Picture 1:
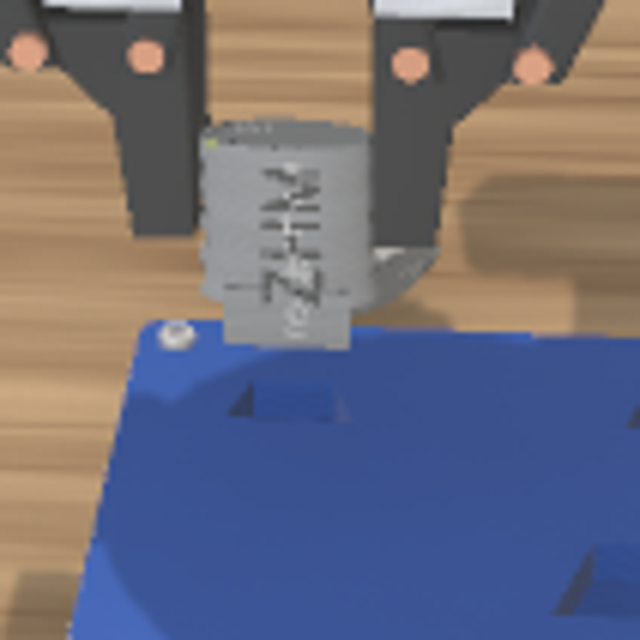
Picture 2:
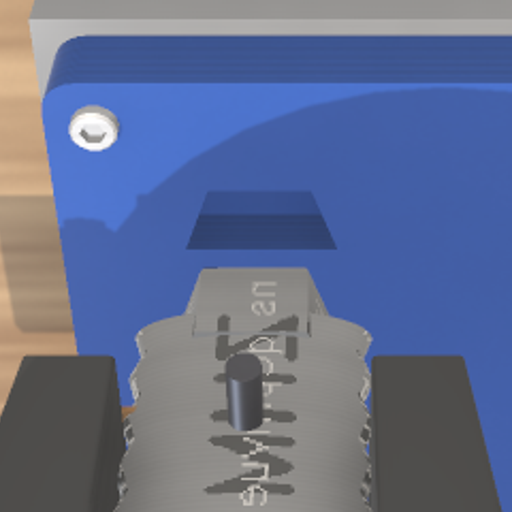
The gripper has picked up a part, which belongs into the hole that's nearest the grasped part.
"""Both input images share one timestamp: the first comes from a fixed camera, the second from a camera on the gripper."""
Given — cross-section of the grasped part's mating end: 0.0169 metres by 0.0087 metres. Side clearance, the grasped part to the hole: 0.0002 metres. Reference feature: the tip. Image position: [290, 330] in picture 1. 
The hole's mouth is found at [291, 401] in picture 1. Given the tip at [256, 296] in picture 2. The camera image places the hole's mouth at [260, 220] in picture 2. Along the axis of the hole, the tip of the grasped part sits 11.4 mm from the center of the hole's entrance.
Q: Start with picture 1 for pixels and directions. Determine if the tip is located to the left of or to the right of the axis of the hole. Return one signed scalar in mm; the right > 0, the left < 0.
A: 0.0
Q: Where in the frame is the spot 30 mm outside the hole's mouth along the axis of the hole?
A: [288, 210]
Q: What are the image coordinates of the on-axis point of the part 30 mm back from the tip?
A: [287, 135]
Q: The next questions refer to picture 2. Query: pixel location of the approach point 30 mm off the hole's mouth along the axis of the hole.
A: [247, 443]
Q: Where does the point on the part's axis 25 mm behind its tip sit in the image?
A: [244, 502]
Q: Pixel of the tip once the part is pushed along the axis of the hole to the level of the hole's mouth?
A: [260, 220]
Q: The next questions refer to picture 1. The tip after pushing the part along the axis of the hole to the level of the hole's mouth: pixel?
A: [291, 401]
